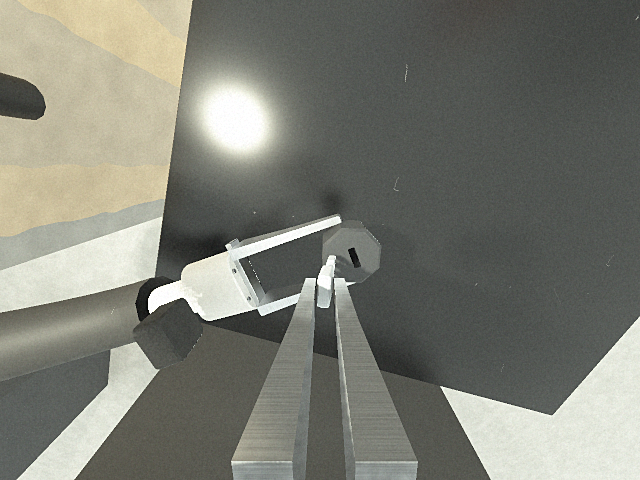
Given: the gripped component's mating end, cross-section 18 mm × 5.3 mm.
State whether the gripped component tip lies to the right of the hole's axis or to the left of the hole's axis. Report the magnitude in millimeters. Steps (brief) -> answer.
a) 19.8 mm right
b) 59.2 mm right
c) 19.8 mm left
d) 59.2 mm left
Tip at (332, 264), hole at (354, 257)
Gap along the axis ≈ 8.5 mm
Pushed straight in, it lands at (331, 261)
Its miss has a component of 23.0 px to the left
Scale that way ≈ 1.16 px/mm
Offset = 23.0 / 1.16 = 19.8 mm
So: c

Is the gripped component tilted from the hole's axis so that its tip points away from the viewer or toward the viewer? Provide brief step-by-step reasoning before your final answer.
Tip at (332, 264)
30 mm back along its center line: (327, 279)
If it were straight, that would be at (334, 281)
The difference has a component of 2.6 px toward the viewer
At about 1.3 px/mm, that's 2.6 / 1.3 = 2.0 mm
Its rear end leans asin(2.0 / 30) = 4° that way, so its tip points away from the viewer
So: Away

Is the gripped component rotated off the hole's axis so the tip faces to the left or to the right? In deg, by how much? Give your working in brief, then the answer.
Tip at (332, 264)
30 mm back along its center line: (327, 279)
If it were straight, that would be at (334, 281)
The difference has a component of 6.1 px to the left
At about 1.42 px/mm, that's 6.1 / 1.42 = 4.3 mm
Its rear end leans asin(4.3 / 30) = 8° that way, so its tip points to the right
So: Right, 8 degrees

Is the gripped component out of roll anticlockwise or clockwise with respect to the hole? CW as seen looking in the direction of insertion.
Clockwise
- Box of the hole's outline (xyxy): [347, 246, 361, 268]
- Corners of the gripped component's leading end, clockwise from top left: (329, 255), (335, 255), (334, 274), (328, 273)
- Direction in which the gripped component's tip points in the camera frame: [0.15, -0.24, 0.96]
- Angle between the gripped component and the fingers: 8 degrees
